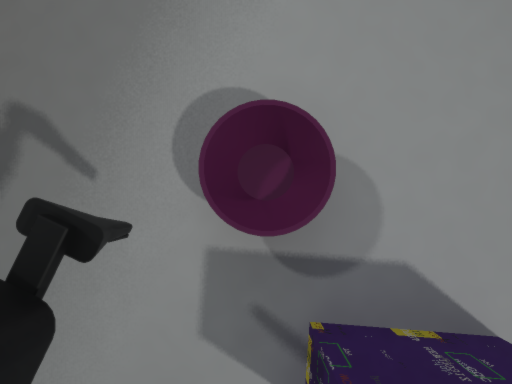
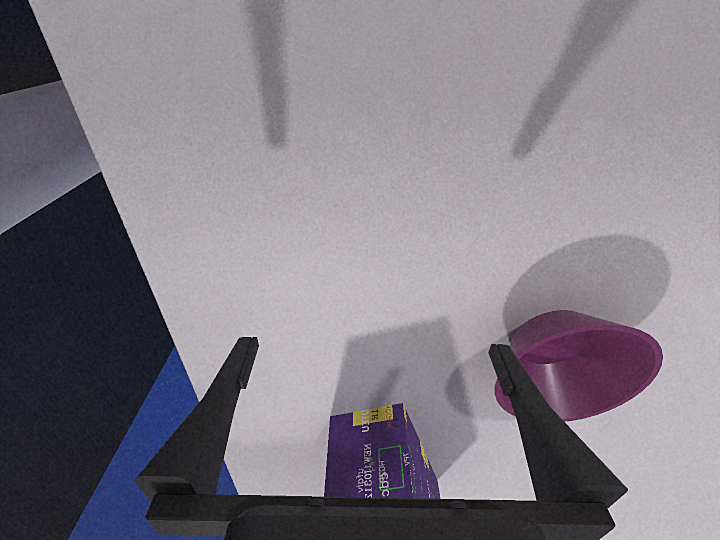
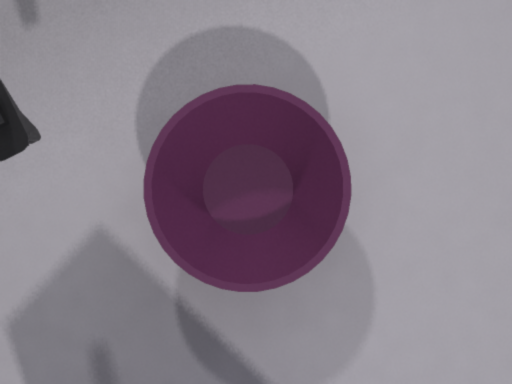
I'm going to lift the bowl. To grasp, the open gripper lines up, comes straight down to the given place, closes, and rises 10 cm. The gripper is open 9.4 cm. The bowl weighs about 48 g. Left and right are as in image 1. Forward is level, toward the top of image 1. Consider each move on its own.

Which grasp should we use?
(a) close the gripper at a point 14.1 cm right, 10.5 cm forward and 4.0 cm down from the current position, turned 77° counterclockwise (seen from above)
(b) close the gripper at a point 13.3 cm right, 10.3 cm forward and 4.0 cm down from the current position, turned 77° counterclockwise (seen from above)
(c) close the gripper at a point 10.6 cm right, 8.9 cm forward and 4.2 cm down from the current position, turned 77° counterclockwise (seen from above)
(c)
